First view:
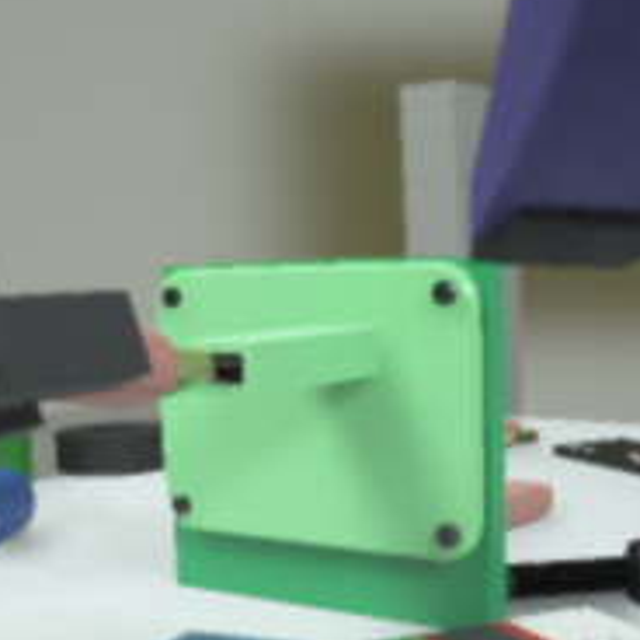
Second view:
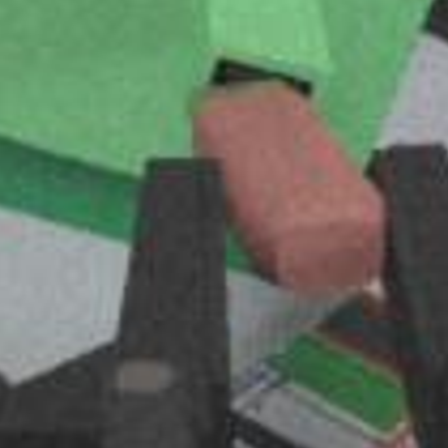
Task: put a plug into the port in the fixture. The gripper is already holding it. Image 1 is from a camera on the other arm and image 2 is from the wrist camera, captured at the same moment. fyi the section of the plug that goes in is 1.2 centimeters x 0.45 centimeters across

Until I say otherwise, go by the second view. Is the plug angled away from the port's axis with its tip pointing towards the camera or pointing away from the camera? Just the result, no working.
away

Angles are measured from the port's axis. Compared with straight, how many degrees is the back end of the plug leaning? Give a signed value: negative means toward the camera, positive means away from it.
-7°

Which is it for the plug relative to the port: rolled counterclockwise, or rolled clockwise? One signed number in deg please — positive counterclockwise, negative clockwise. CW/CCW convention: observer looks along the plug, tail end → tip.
+20

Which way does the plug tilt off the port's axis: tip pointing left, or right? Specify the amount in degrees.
9 deg left

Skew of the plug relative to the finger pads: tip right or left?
left
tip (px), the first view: (185,377)
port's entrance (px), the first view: (213,368)
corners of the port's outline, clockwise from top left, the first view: (184,352), (242,353), (244,384), (185,382)
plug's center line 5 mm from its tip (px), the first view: (167,374)
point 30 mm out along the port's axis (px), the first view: (87,387)
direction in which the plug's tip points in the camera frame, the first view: [0.55, 0.00, 0.83]
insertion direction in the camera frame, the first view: [0.63, -0.17, 0.75]
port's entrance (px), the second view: (260,87)
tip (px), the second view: (233,99)
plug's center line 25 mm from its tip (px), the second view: (274,166)
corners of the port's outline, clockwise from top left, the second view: (219,57), (314,82), (301,115), (206,90)
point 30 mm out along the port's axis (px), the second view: (273,201)
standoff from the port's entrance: 3.5 mm
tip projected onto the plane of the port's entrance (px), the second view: (232,87)
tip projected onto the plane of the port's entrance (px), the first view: (198,375)

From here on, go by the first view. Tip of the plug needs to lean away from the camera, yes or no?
No
